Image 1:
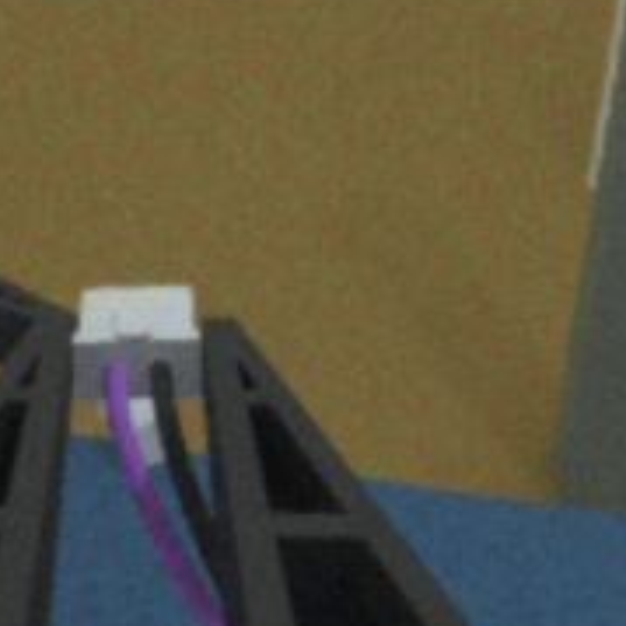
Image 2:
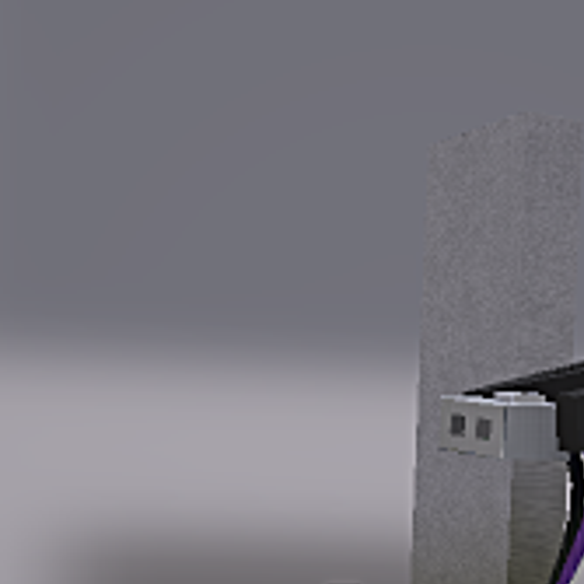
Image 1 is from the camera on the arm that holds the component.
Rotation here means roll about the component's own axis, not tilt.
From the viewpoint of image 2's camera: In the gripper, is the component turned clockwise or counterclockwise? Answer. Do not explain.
Clockwise
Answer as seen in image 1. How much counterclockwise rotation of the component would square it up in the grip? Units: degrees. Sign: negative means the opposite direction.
-3.5
